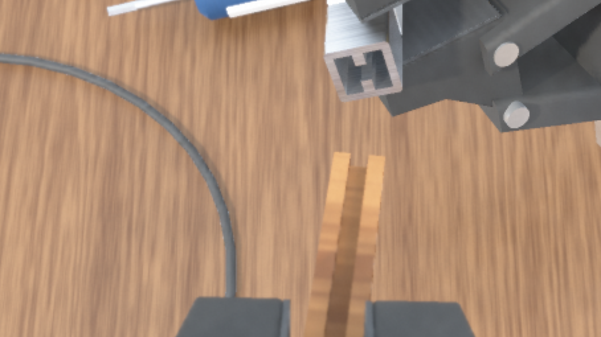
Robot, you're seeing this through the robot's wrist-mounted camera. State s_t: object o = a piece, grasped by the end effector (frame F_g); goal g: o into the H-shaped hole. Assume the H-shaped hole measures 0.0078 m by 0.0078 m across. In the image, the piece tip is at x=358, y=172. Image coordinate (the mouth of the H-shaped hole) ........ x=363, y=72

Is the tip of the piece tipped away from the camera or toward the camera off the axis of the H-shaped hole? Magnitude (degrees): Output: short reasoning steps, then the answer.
If it were straight, the piece would be seen about 47° from end-on
It's seen about 42° from end-on
Its tail end leans 47 - 42 = 5° toward the camera, so its tip points away from the camera
Answer: 5 degrees away

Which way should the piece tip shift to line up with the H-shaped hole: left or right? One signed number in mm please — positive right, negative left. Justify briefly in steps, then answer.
Tip at x=358, y=172, H-shaped hole at x=363, y=72
Gap along the axis ≈ 23.9 mm
Pushed straight in, it lands at x=362, y=59
Its miss has a component of 1.5 px left
Scale that way ≈ 6.35 px/mm
Offset = 1.5 / 6.35 = 0.2 mm
Answer: 0.2

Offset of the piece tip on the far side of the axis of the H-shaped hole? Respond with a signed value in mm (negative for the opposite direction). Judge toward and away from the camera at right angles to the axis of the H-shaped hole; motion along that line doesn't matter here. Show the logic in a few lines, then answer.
Tip at x=358, y=172, H-shaped hole at x=363, y=72
Gap along the axis ≈ 23.9 mm
Pushed straight in, it lands at x=362, y=59
Its miss has a component of 13.0 px toward the camera
Scale that way ≈ 4.92 px/mm
Offset = 13.0 / 4.92 = 2.6 mm
Answer: -2.6

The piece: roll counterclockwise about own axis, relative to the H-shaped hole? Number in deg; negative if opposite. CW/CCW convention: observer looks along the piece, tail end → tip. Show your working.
Across its tip, its midline runs from x=333, y=169 to x=383, y=174
Matched to the H-shaped hole, that would run from x=334, y=175 to x=383, y=168
So it's rolled about 17° clockwise
Answer: -17
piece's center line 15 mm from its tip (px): x=348, y=249
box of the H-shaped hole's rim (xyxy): [334, 50, 392, 94]
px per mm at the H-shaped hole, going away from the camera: 4.8
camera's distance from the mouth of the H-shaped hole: 15.0 cm
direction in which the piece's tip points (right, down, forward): [0.10, -0.74, 0.67]
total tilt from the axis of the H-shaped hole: 6 degrees
